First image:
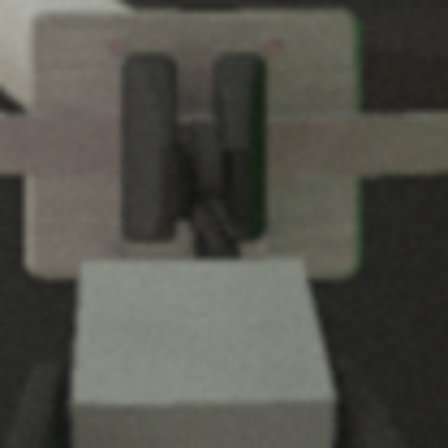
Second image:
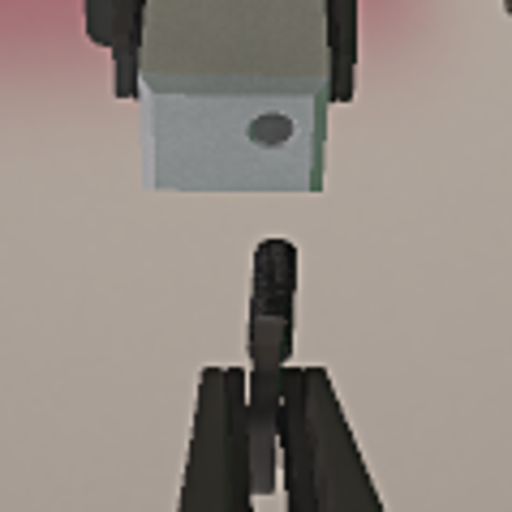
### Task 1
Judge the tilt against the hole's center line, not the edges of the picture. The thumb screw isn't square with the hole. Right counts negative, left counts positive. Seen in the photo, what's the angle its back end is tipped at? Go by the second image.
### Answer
3.5°

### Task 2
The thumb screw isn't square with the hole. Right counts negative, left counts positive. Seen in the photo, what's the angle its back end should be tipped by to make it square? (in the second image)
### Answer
-3.5°

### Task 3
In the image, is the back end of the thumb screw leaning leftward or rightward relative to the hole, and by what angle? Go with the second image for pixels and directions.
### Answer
Leftward, 3.5°
